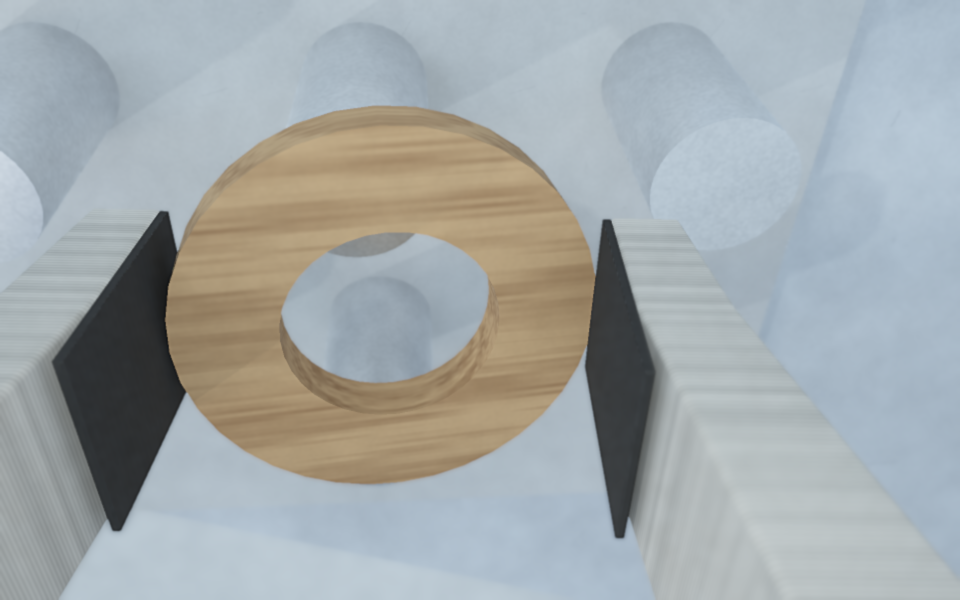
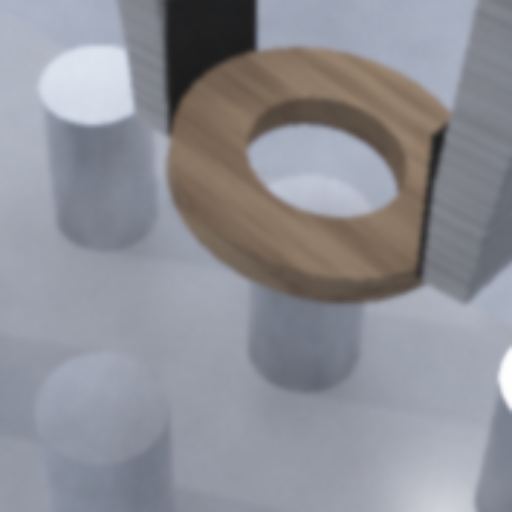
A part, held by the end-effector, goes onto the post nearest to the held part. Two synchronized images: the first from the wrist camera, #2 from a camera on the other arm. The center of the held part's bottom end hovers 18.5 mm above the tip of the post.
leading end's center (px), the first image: (387,300)
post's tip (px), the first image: (353,193)
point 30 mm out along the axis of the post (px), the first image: (339,325)
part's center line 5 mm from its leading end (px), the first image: (390,321)
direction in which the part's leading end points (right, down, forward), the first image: [-0.19, -0.53, 0.82]
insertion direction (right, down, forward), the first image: [-0.07, -0.62, 0.78]
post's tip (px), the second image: (311,220)
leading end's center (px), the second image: (318,182)
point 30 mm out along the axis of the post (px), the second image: (318,104)
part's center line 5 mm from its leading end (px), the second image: (324,162)
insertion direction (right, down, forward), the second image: [0.05, 0.67, 0.74]
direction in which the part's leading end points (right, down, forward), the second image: [-0.11, 0.65, 0.75]
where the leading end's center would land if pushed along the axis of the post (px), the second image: (314,250)
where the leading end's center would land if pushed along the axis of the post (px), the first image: (389,224)
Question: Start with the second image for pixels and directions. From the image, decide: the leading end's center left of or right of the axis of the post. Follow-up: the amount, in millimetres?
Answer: right, 0.8 mm
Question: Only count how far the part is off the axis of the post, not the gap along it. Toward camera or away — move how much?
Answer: 7.5 mm away from the camera.
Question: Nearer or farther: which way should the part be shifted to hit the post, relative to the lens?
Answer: Farther
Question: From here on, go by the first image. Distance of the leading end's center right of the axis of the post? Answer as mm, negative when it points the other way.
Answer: 5.7
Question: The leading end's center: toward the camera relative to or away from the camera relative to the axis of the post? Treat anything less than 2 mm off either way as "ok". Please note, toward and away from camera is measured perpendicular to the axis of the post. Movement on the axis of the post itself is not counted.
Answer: away
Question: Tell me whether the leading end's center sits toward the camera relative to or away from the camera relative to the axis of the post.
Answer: away
